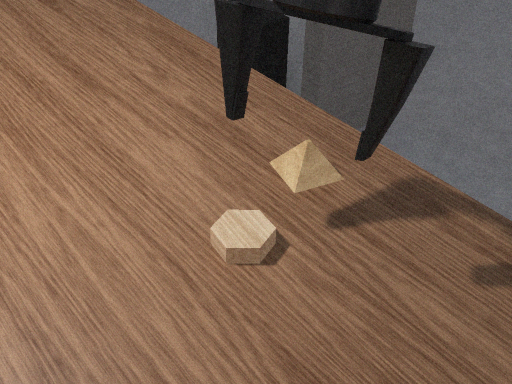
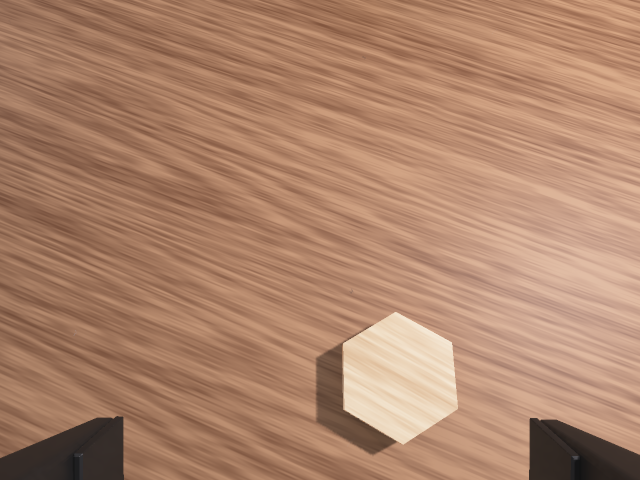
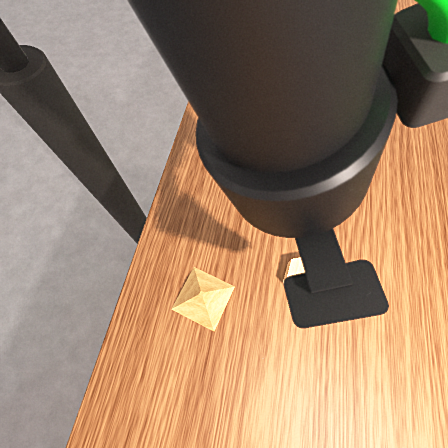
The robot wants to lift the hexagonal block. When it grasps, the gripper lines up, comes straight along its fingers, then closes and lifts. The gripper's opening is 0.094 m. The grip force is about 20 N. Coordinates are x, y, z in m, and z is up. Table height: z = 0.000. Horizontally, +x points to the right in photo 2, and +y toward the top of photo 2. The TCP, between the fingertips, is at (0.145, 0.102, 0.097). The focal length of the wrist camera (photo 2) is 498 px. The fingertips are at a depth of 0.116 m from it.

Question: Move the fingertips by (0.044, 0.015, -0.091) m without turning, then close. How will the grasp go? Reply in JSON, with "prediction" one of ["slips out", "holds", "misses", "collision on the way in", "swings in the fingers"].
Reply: {"prediction": "holds"}

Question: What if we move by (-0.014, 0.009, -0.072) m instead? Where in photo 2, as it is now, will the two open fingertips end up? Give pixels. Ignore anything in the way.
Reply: (163, 409) and (413, 410)

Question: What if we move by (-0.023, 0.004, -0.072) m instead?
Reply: (137, 424) and (390, 425)

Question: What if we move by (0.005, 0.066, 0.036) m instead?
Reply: (123, 119) and (577, 118)

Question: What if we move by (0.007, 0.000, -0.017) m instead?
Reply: (173, 445) and (528, 447)

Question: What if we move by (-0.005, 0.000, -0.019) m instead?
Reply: (132, 445) and (481, 447)

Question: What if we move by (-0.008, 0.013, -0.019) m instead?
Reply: (127, 395) and (467, 396)
